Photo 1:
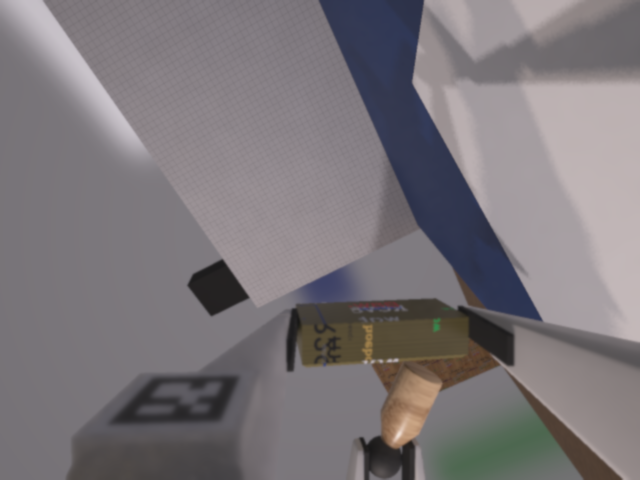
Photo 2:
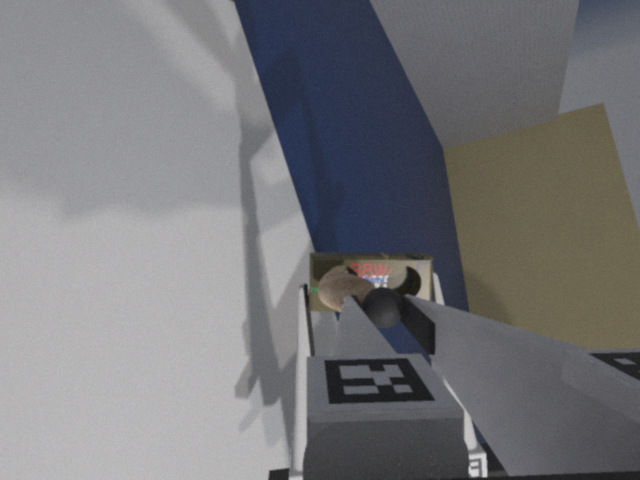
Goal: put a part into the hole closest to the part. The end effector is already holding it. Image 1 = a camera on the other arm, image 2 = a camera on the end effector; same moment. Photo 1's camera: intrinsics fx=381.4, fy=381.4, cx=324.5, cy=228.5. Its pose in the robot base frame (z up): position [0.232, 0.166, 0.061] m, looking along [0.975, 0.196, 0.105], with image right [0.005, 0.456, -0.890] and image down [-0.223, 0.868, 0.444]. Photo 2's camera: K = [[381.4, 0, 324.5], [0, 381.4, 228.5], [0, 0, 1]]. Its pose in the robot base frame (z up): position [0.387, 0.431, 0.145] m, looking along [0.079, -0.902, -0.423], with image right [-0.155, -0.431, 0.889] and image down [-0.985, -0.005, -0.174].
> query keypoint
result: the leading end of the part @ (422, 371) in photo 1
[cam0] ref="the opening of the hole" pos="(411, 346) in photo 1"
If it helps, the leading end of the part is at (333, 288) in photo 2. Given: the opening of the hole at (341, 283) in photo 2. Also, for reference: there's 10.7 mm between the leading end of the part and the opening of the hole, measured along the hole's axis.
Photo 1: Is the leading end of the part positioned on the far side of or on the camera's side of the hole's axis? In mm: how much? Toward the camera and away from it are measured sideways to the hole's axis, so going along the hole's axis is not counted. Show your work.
Photo 1: leading end at (422, 371), hole at (411, 346)
Photo 2: leading end at (333, 288), hole at (341, 283)
Let g be the gap along the axis, d the offset away from photo 1's camera, and s the offset to the right in photo 1
s ≈ 4.5 mm
In photo 1 it looks 9.5 mm out along the axis: 0.94 g - 0.35 d + 0.01 s = 9.5
In photo 2 it looks 0.8 mm out along the axis: 0.23 g - 0.97 d - 0.01 s = 0.8
Solving: g = 10.7 mm, d = 1.7 mm
Final answer: far side, 1.7 mm
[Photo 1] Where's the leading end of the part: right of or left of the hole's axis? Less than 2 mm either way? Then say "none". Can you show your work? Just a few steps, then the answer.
Leading end at (422, 371), hole at (411, 346)
Gap along the axis ≈ 10.7 mm
Pushed straight in, it lands at (423, 345)
Its miss has a component of 11.4 px right
Scale that way ≈ 2.53 px/mm
Offset = 11.4 / 2.53 = 4.5 mm
Final answer: right
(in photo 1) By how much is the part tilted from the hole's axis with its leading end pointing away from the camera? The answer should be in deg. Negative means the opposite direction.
+9
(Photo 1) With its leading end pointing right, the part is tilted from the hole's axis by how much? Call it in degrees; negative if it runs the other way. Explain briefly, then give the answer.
Leading end at (422, 371)
30 mm back along its center line: (392, 437)
If it were straight, that would be at (421, 441)
The difference has a component of 29.3 px left
At about 2.49 px/mm, that's 29.3 / 2.49 = 11.8 mm
Its back end leans asin(11.8 / 30) = 23° that way, so its leading end points right
Final answer: +23
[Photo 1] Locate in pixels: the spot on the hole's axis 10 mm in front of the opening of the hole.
(411, 370)
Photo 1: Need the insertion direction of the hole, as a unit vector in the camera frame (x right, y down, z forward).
[0.00, -1.00, -0.07]
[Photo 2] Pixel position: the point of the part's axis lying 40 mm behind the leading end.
(384, 307)
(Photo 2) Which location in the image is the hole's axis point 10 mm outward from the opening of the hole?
(343, 287)
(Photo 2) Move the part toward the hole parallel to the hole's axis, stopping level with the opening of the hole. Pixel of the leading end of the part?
(332, 283)
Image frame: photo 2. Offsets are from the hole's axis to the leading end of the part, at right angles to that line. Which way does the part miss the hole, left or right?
left
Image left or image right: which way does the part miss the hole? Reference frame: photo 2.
Image left
